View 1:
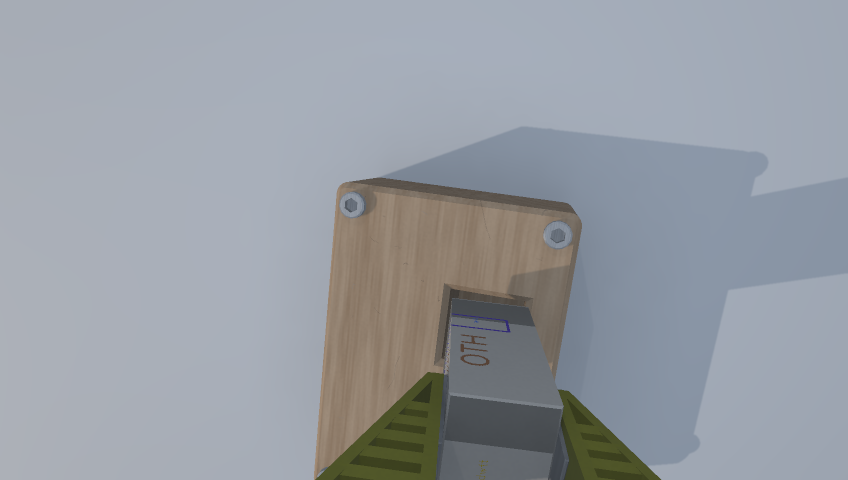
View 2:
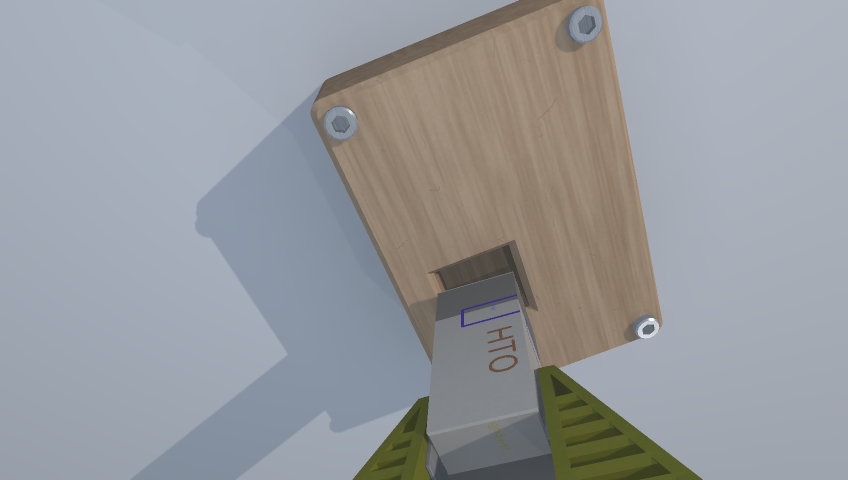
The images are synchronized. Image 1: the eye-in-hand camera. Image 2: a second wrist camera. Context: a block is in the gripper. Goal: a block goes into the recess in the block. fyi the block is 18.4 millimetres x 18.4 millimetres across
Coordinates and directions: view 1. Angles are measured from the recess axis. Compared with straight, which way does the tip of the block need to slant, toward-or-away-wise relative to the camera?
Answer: Away from the camera
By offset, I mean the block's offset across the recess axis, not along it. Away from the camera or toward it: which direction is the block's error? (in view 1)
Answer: Toward the camera.
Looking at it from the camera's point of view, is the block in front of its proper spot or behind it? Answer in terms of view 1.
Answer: front
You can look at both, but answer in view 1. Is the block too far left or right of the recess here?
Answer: right
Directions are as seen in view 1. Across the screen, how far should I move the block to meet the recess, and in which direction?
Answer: 1.0 mm to the left
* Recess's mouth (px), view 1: [482, 332]
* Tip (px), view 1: [484, 336]
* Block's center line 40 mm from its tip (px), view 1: [496, 439]
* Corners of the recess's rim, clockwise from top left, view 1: [449, 290], [526, 303], [514, 375], [440, 360]
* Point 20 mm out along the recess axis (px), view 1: [472, 364]
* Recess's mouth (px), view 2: [484, 293]
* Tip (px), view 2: [486, 312]
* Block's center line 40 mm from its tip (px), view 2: [497, 447]
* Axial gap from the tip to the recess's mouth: 6.0 mm
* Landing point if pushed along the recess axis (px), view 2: [481, 299]
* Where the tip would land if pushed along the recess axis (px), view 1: [487, 328]
